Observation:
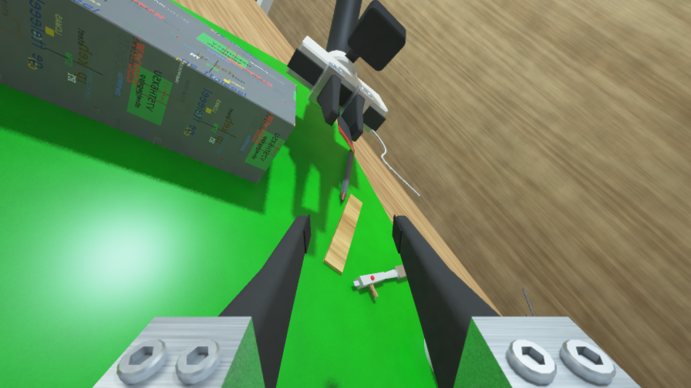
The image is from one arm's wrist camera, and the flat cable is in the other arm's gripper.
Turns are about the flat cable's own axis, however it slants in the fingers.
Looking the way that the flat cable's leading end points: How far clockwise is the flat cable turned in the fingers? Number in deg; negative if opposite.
-20
